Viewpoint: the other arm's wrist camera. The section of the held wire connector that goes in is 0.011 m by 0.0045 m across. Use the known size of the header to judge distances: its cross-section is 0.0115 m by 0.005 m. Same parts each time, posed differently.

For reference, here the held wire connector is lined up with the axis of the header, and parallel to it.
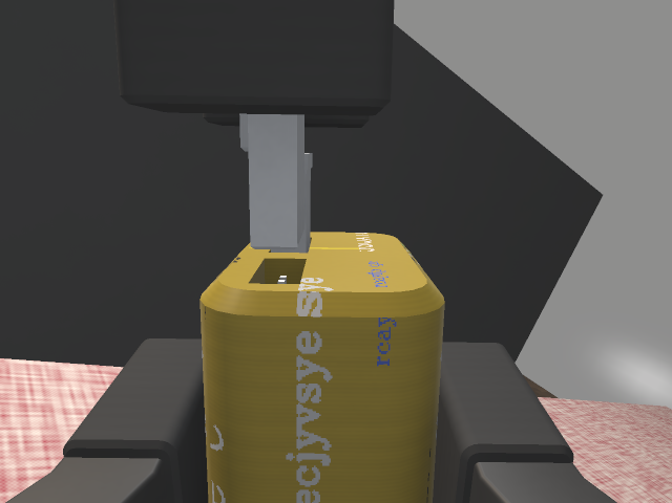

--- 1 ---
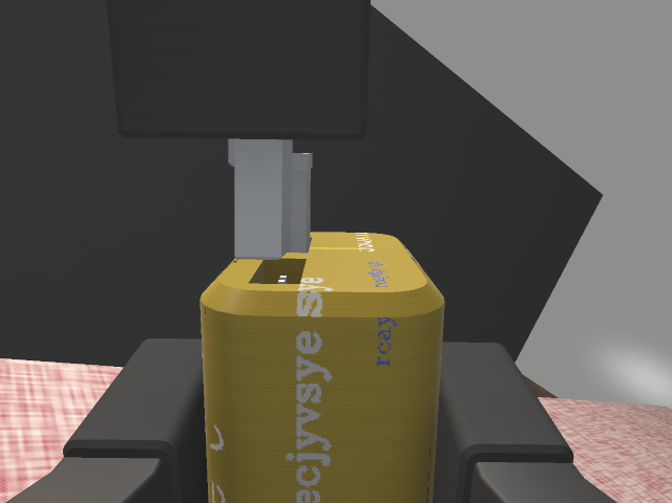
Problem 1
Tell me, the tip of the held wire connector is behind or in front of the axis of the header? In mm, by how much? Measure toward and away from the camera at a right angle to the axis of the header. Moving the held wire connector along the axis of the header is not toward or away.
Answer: Behind, 0.2 mm
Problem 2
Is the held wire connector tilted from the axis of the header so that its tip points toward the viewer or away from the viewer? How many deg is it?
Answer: Toward, 7 deg
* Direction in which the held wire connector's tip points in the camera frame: [-0.02, 1.00, 0.08]

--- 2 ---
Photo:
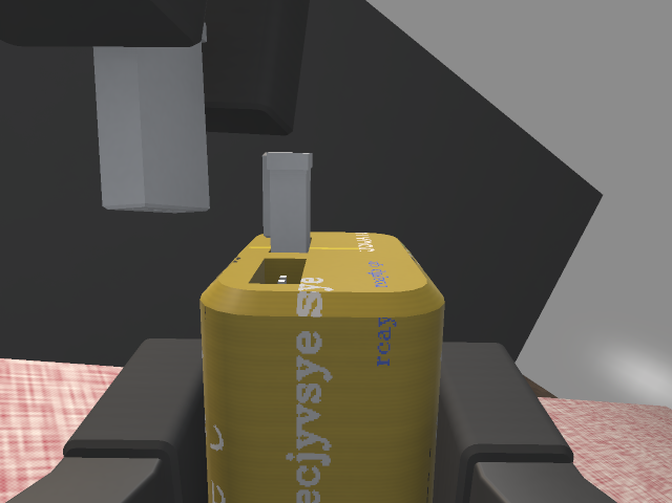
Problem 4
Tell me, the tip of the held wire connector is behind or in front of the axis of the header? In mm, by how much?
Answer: In front, 0.1 mm
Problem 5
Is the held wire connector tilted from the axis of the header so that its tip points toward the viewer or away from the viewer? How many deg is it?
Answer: Toward, 10 deg
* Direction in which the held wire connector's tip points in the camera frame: [0.04, 1.00, 0.03]

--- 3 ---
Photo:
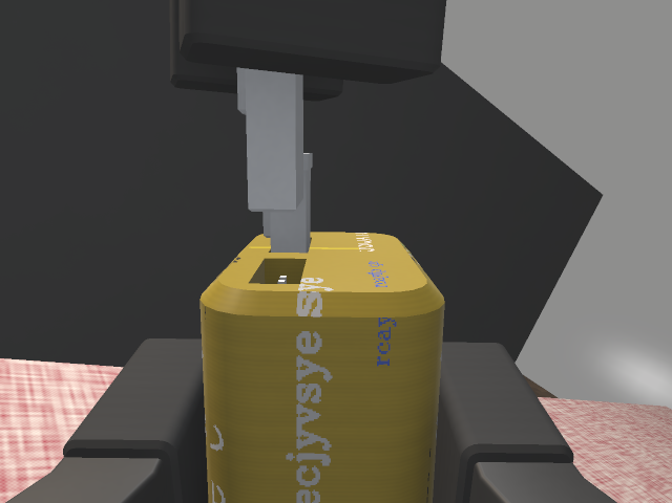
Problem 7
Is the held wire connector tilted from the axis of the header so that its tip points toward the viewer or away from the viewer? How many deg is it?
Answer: 0 deg
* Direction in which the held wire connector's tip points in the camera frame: [-0.01, 0.98, 0.20]

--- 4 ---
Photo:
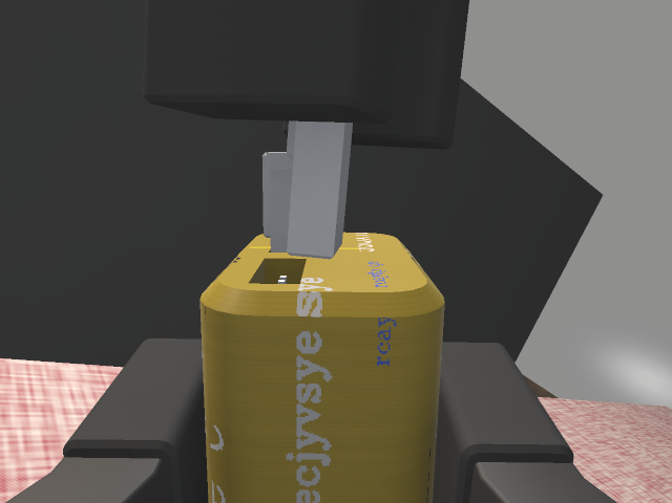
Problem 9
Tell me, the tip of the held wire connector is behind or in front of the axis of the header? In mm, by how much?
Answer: In front, 0.8 mm
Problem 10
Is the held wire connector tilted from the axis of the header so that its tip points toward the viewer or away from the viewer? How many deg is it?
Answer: Toward, 3 deg
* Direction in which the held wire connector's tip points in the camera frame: [-0.09, 0.99, 0.14]

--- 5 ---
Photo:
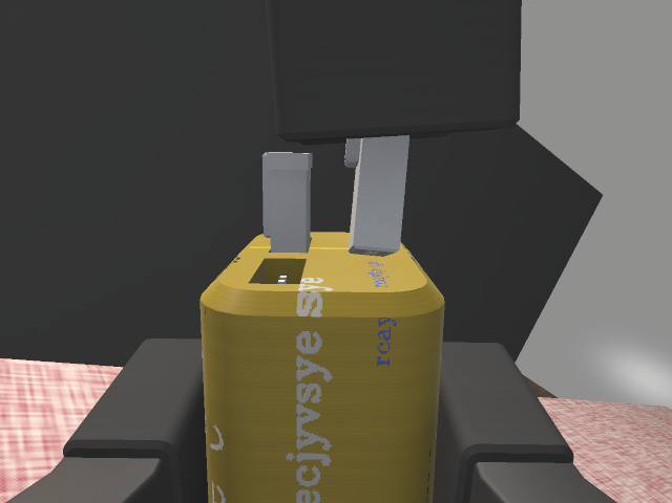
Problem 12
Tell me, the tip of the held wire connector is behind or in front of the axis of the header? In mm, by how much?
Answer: In front, 0.6 mm
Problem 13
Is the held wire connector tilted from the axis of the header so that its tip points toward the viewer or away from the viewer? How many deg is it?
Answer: Toward, 14 deg
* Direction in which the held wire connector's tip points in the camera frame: [-0.09, 0.99, -0.05]

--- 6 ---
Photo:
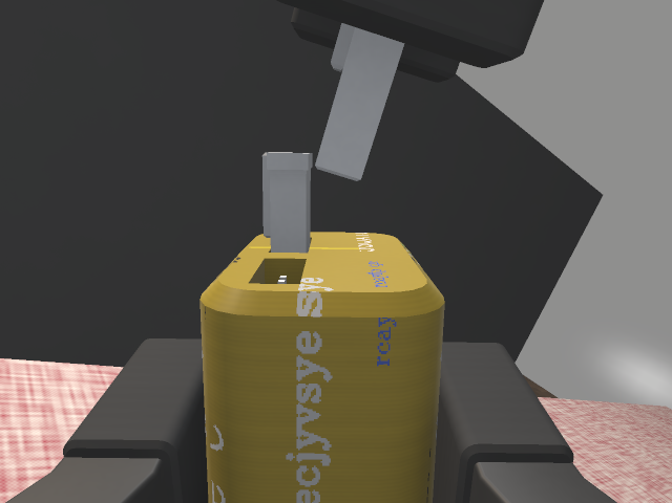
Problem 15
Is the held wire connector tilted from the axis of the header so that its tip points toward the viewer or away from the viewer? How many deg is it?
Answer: Away, 6 deg
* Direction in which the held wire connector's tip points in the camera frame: [-0.29, 0.92, 0.27]

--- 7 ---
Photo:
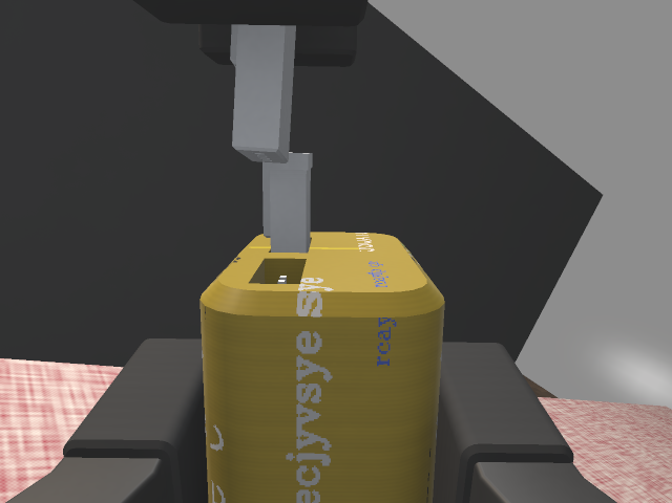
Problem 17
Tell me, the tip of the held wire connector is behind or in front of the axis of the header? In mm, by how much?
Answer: Behind, 2.8 mm
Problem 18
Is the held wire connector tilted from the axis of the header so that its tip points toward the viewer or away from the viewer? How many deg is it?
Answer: Toward, 7 deg
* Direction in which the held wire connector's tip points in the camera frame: [-0.06, 1.00, 0.07]
